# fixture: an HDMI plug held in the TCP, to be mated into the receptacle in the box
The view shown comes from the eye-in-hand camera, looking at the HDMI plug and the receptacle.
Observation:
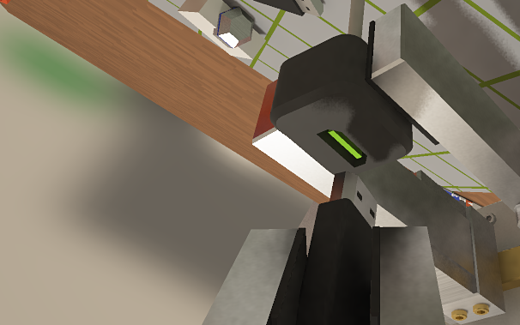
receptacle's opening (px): (345, 147)
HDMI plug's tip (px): (358, 190)
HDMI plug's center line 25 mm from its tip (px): (342, 301)
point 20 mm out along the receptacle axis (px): (338, 230)
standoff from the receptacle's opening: 8.0 mm
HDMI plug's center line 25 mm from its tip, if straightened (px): (352, 307)
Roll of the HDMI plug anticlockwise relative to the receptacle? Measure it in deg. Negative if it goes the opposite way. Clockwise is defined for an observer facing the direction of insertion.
-7
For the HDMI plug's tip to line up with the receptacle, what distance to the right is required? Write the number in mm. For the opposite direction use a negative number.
-3.6
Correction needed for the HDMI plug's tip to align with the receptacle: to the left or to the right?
left
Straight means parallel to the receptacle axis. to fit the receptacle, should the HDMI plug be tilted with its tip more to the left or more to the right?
left
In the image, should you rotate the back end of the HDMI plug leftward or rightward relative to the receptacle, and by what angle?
Rightward, 4°
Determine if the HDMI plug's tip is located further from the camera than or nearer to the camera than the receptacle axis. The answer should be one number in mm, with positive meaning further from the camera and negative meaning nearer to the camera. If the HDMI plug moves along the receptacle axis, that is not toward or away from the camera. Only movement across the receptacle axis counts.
+4.3
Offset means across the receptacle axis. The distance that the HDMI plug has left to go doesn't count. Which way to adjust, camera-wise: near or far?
Near.
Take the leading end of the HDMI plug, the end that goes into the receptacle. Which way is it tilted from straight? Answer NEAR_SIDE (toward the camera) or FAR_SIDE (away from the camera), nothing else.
FAR_SIDE
